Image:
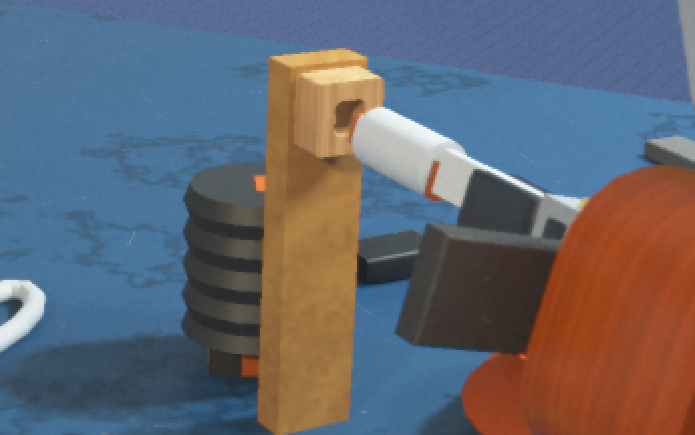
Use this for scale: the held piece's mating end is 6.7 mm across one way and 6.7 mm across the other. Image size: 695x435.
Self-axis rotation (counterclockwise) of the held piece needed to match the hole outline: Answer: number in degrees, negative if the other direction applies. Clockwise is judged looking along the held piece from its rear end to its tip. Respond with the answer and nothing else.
15

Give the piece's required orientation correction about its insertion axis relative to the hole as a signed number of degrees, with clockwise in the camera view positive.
-15°

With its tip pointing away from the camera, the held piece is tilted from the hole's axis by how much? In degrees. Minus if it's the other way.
0

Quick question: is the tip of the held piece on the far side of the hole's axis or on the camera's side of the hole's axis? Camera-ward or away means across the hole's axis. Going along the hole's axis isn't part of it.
Camera's side

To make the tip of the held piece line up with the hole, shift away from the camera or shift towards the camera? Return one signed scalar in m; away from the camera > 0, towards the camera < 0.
0.014

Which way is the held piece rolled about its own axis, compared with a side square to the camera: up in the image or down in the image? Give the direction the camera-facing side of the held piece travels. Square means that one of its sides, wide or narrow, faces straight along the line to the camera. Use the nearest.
Down
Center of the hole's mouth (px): [350, 117]
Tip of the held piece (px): [362, 129]
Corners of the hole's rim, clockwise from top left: [336, 103], [365, 99], [363, 131], [335, 135]
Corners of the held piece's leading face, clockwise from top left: [353, 112], [379, 116], [370, 146], [345, 142]
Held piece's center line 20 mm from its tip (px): [415, 156]
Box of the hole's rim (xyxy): [335, 99, 365, 135]
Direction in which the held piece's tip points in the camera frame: [-0.49, -0.32, 0.81]
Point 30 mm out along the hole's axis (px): [424, 154]
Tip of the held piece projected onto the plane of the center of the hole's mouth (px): [303, 100]
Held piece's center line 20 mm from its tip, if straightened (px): [415, 156]
